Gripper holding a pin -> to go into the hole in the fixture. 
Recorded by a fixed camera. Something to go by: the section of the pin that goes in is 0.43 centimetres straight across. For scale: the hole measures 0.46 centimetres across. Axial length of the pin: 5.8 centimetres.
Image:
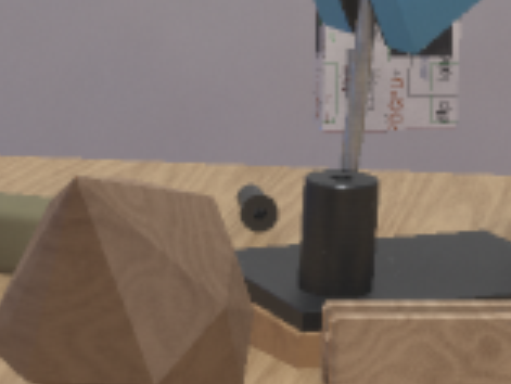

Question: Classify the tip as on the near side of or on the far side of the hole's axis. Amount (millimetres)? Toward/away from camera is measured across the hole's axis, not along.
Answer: Unclear from this view: somewhere between 1 mm to the near side and 13 mm to the far side. I'd look again from closer, or from another side.
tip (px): (348, 171)
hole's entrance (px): (342, 177)
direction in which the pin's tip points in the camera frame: [-0.09, 0.96, 0.27]
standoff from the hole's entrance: 1 mm
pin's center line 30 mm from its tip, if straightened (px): (357, 36)
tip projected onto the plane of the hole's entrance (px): (348, 177)
